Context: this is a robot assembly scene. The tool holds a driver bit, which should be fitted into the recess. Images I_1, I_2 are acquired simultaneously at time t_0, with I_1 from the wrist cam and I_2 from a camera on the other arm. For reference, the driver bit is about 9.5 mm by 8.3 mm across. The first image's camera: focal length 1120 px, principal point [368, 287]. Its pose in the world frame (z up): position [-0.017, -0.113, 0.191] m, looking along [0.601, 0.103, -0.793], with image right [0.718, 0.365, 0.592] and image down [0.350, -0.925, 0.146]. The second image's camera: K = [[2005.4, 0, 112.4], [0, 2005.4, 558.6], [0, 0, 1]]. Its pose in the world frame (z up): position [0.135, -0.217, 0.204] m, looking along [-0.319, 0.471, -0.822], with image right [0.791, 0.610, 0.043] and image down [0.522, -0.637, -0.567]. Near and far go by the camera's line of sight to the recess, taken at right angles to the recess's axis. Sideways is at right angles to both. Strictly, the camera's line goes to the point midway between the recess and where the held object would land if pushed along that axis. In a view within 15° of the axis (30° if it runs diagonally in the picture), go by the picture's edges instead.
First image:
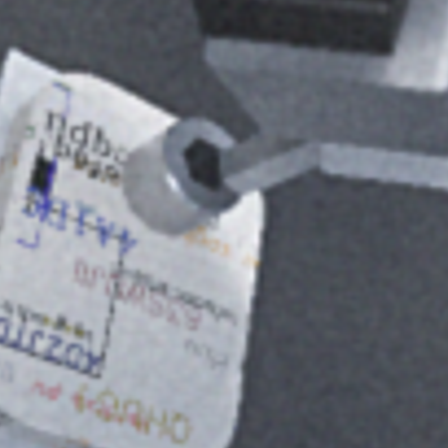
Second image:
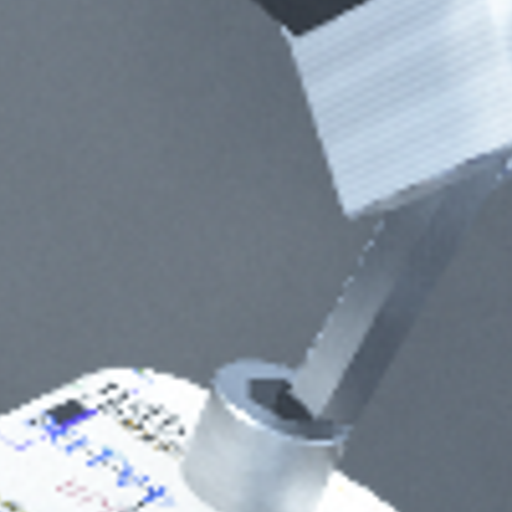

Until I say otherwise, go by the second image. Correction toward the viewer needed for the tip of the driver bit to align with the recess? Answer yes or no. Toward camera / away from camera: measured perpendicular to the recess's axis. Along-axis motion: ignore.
no

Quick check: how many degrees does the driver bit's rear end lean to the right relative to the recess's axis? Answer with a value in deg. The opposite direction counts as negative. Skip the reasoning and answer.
5

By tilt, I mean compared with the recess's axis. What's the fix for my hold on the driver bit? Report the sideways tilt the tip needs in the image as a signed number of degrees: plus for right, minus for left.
5°

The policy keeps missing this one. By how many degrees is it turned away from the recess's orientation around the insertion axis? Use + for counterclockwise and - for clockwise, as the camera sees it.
-11°

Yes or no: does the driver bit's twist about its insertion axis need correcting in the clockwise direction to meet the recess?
No

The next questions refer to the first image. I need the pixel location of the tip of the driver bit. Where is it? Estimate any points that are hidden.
[236, 171]

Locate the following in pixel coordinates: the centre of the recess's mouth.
[207, 164]

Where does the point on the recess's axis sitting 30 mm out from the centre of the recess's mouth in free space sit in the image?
[329, 93]

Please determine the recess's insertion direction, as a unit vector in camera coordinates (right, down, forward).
[-0.69, 0.27, 0.67]

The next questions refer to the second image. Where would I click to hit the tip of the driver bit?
[323, 403]

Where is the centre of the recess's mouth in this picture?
[284, 399]

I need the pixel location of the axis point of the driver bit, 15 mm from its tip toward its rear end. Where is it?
[383, 296]

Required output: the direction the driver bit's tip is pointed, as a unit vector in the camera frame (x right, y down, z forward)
[-0.38, 0.73, 0.56]

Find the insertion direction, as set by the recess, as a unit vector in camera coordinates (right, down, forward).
[-0.31, 0.79, 0.53]

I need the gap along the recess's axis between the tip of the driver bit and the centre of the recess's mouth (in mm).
2.1

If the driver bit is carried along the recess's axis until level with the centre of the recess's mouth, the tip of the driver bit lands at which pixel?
[316, 418]

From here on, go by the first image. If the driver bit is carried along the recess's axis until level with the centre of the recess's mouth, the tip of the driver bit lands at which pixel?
[228, 175]
